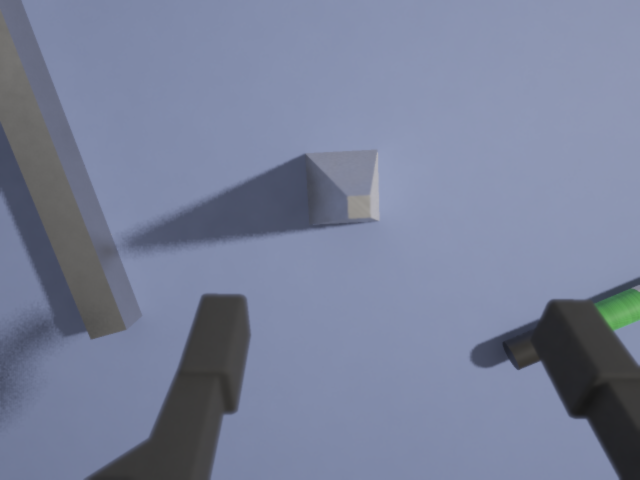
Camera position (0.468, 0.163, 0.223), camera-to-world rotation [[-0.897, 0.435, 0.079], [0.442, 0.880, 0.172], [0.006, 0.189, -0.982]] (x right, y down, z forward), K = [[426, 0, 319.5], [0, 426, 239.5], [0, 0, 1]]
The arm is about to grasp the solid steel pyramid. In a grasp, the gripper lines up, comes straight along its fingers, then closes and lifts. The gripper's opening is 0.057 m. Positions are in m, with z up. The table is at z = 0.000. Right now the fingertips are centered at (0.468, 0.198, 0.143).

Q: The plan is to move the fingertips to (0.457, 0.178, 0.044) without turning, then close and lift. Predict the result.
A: It's held firmly, and lifts cleanly.

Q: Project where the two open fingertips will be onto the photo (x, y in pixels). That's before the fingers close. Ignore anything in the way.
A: (288, 177) and (425, 180)

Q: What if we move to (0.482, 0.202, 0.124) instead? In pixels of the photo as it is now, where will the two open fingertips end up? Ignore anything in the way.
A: (221, 328) and (453, 331)

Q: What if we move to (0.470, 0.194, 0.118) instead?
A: (251, 269) and (476, 272)

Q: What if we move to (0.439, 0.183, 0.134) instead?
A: (347, 177) and (622, 182)

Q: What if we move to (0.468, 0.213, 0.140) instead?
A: (286, 371) and (554, 375)

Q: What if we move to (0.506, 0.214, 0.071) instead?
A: (210, 326) and (361, 328)

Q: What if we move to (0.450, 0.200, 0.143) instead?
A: (334, 286) and (625, 291)
